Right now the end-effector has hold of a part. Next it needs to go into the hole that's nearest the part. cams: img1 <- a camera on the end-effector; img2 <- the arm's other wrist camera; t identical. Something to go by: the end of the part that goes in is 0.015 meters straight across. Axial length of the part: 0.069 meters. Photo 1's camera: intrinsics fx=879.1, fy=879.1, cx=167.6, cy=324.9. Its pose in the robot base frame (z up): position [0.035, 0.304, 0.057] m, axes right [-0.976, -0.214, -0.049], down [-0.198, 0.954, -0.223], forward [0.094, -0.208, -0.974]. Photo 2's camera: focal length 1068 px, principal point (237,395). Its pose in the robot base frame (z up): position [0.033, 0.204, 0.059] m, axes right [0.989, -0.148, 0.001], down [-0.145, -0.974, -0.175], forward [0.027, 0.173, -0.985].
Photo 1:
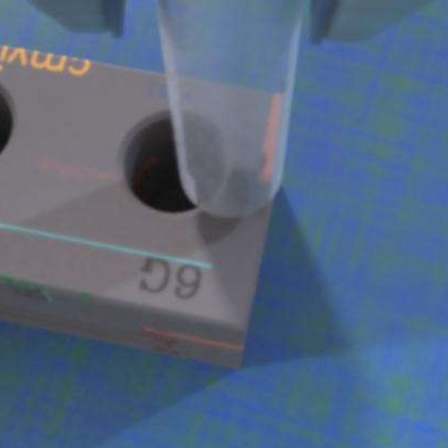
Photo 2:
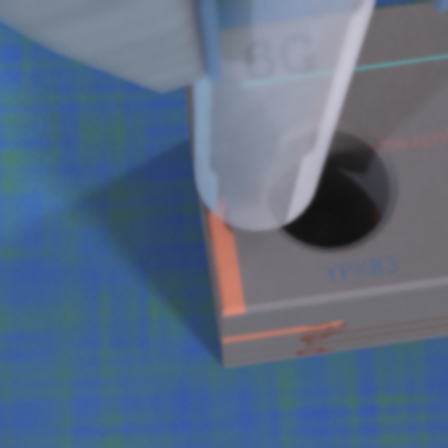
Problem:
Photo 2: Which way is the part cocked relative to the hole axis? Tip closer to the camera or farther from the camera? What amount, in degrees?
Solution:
Farther, 1°
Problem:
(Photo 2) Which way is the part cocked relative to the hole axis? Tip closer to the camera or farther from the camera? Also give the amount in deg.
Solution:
Farther, 1°
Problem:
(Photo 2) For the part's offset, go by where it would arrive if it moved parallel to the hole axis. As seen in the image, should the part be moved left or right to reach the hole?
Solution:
Right
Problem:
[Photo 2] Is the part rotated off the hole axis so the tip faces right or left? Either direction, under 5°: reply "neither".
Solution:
neither
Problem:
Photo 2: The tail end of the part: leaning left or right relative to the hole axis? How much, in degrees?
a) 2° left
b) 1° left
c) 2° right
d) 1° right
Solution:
c
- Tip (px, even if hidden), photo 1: (231,173)
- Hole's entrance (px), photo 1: (174,162)
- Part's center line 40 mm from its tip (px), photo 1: (229,10)
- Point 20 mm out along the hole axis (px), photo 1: (167,101)
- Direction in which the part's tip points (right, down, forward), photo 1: [0.07, 0.26, 0.96]
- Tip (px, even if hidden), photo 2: (256,174)
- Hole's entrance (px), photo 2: (328,185)
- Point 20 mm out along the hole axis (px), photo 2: (344,117)
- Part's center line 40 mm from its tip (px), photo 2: (281,8)
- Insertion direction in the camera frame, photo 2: [0.00, 0.18, 0.98]
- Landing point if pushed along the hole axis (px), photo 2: (255,185)
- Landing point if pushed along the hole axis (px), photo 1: (230,182)
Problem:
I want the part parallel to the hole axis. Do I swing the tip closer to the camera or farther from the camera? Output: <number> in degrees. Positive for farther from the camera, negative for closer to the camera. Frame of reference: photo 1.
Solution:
+2
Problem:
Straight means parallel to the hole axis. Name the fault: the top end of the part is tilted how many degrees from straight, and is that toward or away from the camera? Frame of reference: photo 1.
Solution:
2 degrees away from the camera
